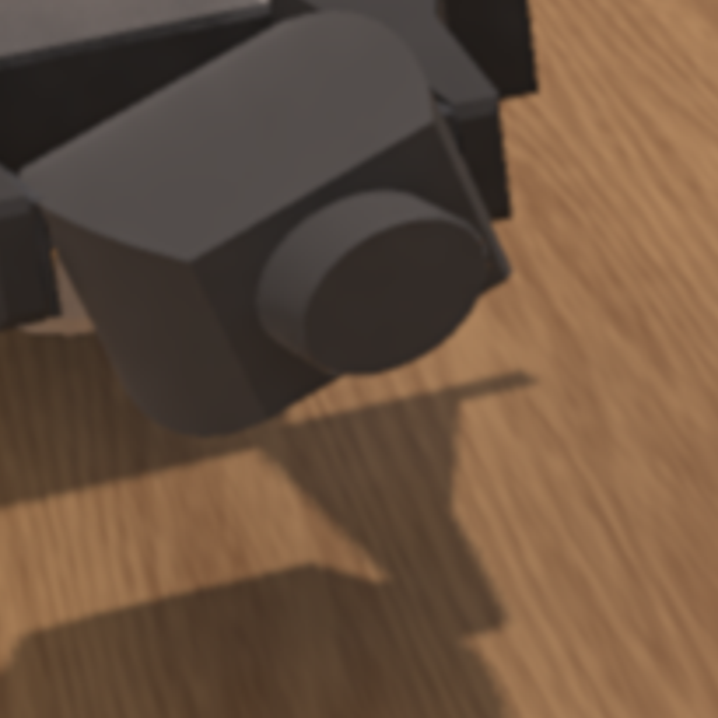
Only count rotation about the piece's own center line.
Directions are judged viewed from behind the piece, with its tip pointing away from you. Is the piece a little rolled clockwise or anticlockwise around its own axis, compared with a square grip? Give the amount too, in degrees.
18° clockwise
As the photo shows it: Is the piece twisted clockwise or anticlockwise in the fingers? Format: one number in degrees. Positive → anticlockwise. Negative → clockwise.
18
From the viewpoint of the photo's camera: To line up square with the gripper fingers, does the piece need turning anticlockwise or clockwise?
clockwise
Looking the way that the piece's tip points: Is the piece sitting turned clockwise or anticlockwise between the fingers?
clockwise
